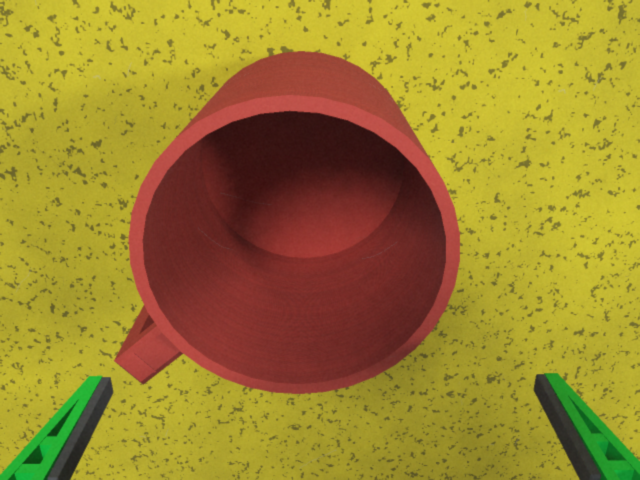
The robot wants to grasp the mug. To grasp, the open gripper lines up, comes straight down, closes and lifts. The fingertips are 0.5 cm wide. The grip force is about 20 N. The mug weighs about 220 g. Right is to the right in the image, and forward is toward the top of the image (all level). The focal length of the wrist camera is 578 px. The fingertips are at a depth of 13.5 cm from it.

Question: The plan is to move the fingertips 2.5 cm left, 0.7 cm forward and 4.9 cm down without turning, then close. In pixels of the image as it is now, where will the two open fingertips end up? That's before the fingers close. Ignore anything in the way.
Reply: [81, 262] and [402, 260]

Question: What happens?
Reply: A finger hits the mug on the way in.
